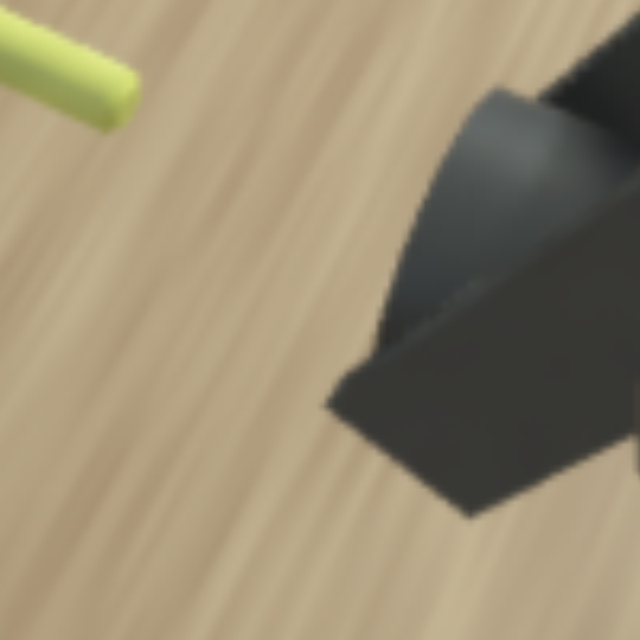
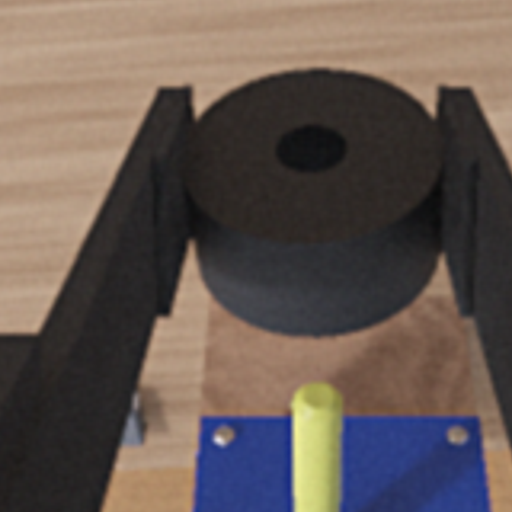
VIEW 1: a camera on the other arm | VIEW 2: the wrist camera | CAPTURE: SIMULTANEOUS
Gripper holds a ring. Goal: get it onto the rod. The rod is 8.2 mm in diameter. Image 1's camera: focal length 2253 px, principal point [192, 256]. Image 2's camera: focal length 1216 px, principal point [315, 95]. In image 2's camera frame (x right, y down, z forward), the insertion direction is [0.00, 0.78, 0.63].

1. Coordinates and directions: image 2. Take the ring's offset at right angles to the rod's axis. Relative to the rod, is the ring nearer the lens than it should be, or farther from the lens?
Nearer
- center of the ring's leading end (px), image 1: [437, 234]
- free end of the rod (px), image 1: [129, 107]
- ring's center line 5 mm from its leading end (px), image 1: [479, 251]
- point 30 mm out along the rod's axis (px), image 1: [355, 214]
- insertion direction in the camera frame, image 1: [-0.86, -0.42, 0.28]
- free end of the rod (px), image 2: [317, 396]
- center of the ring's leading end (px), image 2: [318, 243]
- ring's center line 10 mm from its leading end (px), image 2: [314, 192]
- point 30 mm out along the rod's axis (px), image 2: [318, 273]
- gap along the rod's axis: 40 mm
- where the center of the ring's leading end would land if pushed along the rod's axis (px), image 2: [318, 413]
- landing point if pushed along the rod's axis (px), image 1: [128, 89]
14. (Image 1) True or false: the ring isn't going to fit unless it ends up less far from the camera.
False
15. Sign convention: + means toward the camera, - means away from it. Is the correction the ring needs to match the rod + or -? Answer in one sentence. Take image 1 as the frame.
The correction is -.
